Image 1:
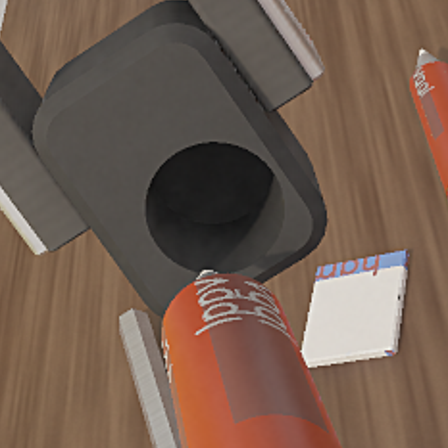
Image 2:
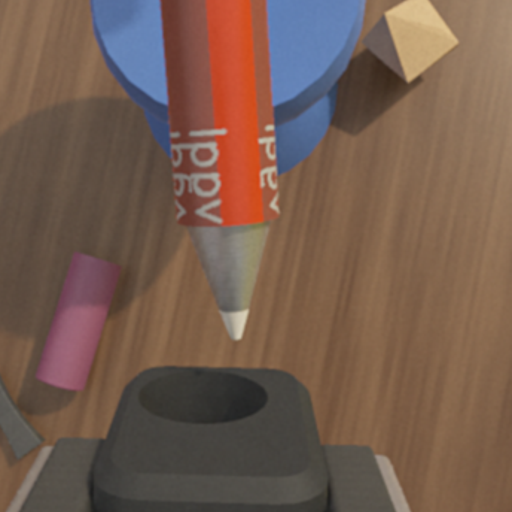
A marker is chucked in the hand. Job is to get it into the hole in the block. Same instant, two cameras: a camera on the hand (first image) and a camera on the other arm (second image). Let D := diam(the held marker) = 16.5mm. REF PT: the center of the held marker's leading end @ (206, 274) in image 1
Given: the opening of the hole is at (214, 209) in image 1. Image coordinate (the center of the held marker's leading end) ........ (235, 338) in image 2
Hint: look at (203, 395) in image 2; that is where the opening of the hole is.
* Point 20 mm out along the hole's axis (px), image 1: (217, 257)
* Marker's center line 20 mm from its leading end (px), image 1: (224, 333)
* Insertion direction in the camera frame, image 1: [0.06, -0.18, 0.98]
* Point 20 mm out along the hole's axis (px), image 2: (203, 275)
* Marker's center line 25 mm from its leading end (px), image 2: (225, 187)
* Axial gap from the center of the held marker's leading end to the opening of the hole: 8 mm
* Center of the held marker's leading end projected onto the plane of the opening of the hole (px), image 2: (235, 383)
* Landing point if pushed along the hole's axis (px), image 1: (206, 255)

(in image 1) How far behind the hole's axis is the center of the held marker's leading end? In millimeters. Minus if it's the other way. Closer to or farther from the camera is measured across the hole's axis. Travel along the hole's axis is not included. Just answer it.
7

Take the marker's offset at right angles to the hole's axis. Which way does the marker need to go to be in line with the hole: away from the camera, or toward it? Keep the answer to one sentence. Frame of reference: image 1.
It needs to go toward the camera.

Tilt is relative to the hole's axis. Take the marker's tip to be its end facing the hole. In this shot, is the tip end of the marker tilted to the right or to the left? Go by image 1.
It's tilted to the left.

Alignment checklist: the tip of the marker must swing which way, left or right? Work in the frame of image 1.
right

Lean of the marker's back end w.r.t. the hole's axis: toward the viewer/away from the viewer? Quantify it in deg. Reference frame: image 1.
0°
